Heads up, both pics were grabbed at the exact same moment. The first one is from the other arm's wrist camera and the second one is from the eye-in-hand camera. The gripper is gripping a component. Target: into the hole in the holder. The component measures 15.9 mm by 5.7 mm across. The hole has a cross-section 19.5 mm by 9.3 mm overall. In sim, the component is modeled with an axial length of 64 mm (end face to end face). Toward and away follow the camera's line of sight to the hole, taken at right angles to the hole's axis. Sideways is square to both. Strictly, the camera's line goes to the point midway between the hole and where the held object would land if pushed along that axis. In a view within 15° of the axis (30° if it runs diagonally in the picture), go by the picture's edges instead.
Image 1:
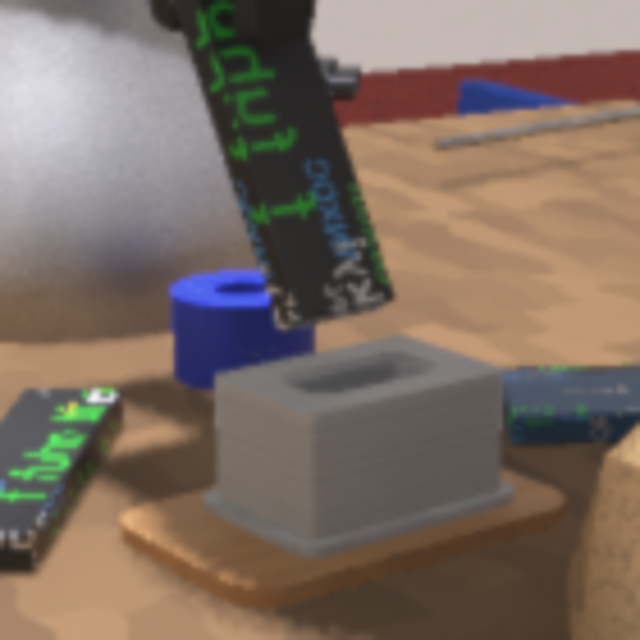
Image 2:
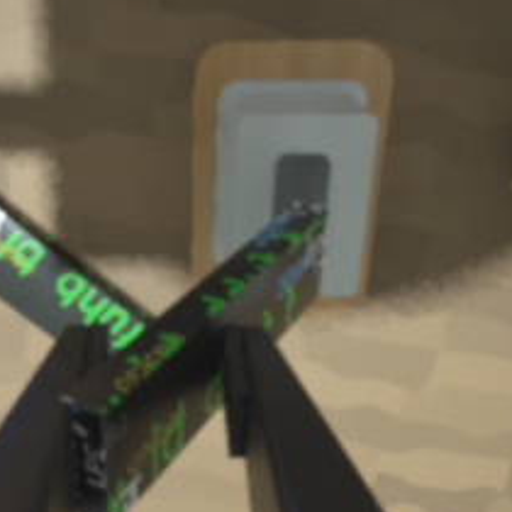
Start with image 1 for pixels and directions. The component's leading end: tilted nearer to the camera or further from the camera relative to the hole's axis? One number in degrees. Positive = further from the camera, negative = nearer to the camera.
-24
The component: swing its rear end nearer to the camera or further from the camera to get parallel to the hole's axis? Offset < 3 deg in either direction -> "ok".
Nearer
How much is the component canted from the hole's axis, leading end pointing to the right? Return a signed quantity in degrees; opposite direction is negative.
18
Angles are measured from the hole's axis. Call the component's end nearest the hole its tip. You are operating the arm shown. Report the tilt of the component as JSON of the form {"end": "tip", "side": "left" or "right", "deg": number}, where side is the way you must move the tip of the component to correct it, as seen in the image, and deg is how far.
{"end": "tip", "side": "left", "deg": 18}
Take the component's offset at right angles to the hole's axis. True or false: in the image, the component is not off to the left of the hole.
False
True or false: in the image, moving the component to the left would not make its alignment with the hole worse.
False
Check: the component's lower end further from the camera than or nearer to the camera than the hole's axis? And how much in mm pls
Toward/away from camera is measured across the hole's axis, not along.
Nearer, 2.2 mm
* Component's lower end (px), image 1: [338, 315]
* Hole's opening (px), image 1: [359, 372]
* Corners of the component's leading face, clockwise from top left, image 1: [278, 332], [299, 319], [397, 298], [374, 311]
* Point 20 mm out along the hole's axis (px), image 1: [359, 221]
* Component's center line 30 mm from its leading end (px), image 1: [267, 96]
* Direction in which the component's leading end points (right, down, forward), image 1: [0.31, 0.95, 0.01]
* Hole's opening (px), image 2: [300, 210]
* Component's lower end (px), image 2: [307, 249]
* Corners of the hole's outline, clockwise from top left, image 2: [277, 155], [333, 155], [322, 262], [269, 262]
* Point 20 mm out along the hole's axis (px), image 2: [321, 258]
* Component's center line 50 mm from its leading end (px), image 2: [153, 400]
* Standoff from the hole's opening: 8.4 mm
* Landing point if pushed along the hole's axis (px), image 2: [299, 229]
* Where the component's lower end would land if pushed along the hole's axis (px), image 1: [338, 377]
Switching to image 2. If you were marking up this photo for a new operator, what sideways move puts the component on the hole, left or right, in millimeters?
Right, 1.4 mm
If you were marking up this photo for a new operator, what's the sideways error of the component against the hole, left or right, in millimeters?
Left, 1.4 mm
